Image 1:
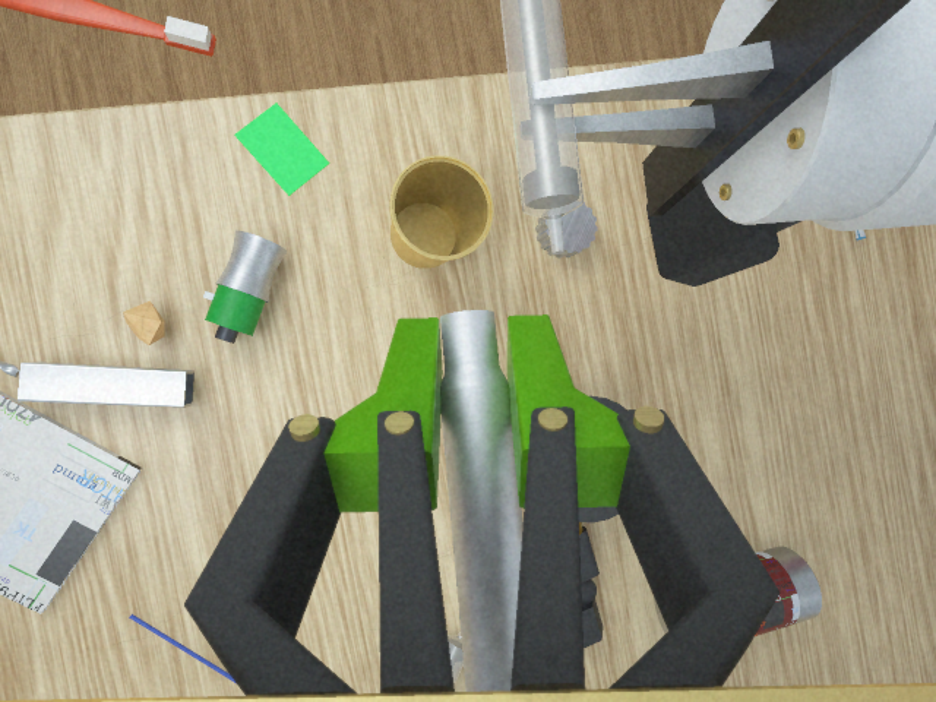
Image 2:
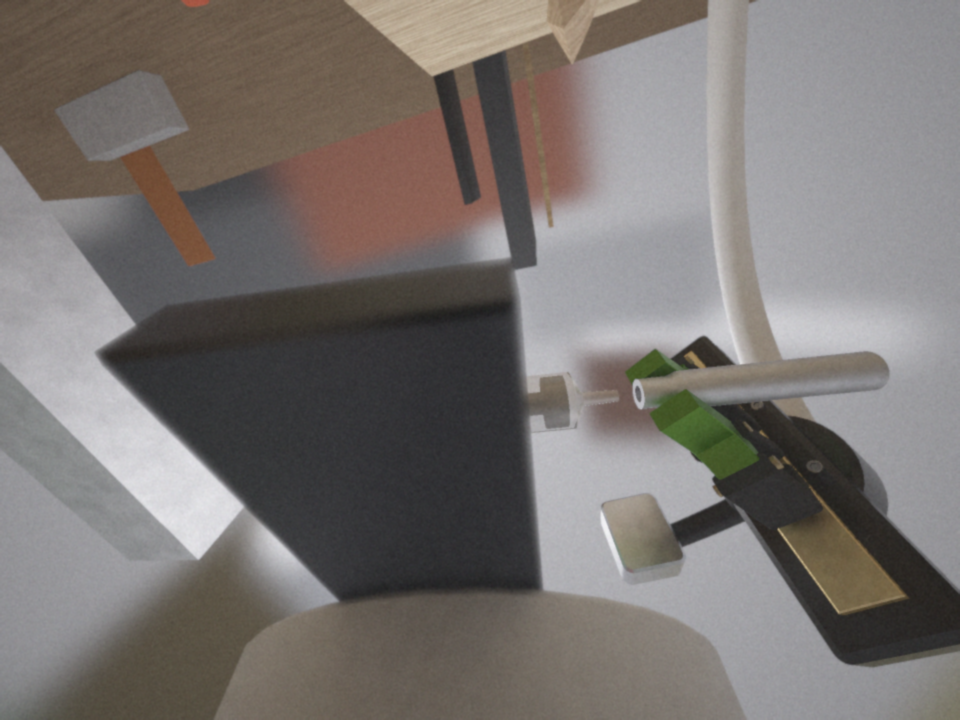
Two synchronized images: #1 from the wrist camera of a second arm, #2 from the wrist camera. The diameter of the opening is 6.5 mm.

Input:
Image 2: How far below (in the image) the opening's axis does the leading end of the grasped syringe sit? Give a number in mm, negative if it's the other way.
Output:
-0.2

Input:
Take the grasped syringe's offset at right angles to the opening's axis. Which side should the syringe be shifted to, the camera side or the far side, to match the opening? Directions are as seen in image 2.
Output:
The far side, 38.1 mm.

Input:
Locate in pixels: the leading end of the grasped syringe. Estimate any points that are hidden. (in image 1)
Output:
(558, 252)

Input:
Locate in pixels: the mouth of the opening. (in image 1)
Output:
(467, 315)

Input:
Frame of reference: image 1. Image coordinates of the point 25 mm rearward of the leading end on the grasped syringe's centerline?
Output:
(547, 160)

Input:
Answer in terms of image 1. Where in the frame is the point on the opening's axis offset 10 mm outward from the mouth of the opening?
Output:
(462, 268)

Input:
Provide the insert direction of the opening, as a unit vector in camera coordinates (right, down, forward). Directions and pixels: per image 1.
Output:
[0.09, 0.99, -0.10]

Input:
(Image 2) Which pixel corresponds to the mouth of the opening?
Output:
(638, 394)

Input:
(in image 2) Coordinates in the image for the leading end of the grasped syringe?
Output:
(617, 395)

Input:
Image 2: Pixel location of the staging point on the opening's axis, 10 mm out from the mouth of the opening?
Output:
(611, 396)

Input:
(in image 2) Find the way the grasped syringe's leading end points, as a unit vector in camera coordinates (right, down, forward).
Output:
[0.99, -0.11, -0.08]

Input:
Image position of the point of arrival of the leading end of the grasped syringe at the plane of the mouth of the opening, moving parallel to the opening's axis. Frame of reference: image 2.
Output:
(687, 388)

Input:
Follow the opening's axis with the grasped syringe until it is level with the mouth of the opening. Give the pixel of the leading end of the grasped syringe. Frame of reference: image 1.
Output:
(566, 324)
